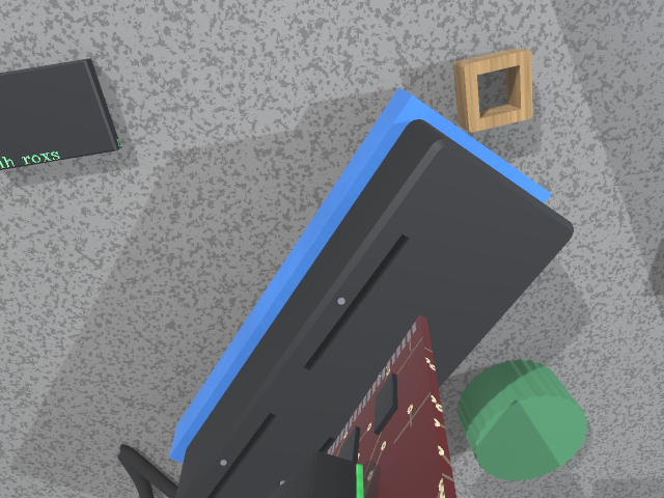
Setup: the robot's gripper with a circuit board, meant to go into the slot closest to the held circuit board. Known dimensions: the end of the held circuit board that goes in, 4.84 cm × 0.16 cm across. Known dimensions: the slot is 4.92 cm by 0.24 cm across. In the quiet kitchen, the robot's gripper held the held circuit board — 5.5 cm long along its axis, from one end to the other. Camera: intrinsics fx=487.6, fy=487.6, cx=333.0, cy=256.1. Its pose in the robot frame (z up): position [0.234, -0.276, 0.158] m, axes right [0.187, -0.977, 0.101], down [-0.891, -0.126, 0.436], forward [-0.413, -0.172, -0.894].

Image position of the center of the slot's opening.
[353, 306]

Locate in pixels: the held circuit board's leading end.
[364, 403]

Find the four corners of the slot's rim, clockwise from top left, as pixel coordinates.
[402, 234], [409, 238], [310, 371], [303, 368]

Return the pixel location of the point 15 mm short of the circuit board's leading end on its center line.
[360, 451]

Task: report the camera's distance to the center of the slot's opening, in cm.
13.5 cm

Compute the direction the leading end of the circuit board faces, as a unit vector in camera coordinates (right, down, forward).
[0.11, -0.31, 0.95]

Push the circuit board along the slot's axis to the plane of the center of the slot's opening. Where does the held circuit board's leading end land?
[344, 317]

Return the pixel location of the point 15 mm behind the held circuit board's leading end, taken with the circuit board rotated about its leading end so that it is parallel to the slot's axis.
[376, 459]

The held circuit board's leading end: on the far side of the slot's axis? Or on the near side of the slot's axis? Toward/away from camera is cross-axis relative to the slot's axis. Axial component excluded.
far side

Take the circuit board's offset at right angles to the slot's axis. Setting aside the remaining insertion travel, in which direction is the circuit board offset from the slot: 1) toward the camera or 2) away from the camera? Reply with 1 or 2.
2

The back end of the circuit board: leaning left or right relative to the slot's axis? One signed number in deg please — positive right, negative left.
-10

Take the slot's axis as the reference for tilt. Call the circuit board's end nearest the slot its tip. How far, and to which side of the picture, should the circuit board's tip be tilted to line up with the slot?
10° to the left

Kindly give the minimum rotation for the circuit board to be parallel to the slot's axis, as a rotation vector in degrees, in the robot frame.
[13, -6, 0]

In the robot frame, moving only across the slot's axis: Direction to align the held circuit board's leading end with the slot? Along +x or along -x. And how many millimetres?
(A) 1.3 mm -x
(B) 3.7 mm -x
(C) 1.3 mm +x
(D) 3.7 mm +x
D

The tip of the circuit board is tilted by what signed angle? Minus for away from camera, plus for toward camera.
-11°

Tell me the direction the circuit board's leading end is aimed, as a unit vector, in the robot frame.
[-0.10, -0.23, -0.97]
